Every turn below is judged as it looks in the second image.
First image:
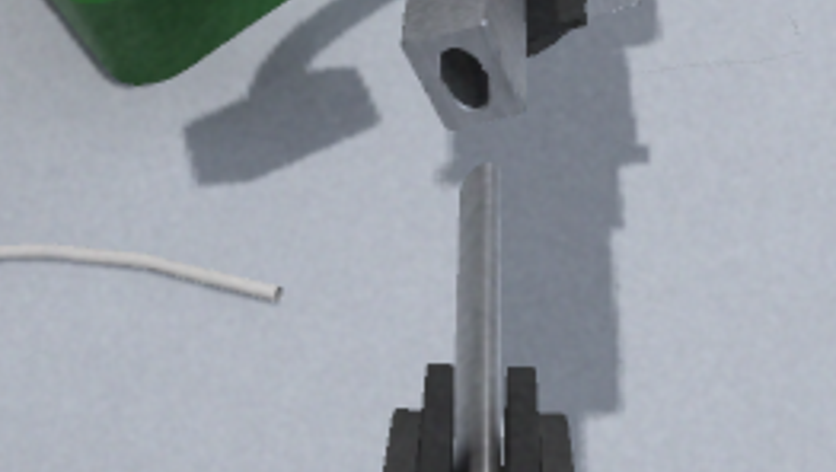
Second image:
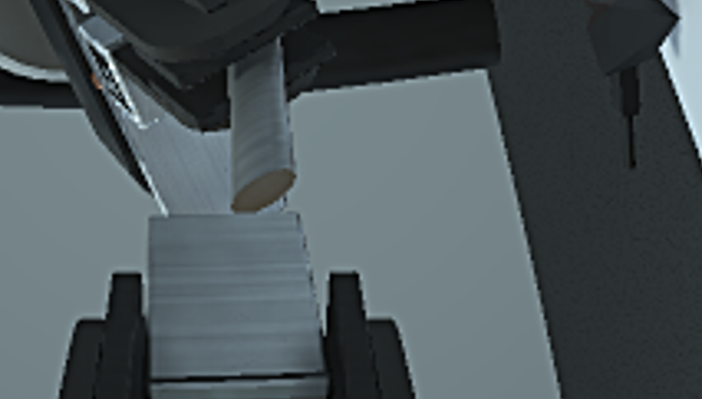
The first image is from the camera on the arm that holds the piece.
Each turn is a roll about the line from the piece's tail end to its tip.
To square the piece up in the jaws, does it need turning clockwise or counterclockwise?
clockwise
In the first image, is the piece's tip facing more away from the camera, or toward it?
away
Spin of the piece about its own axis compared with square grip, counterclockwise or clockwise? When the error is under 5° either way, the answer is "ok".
counterclockwise
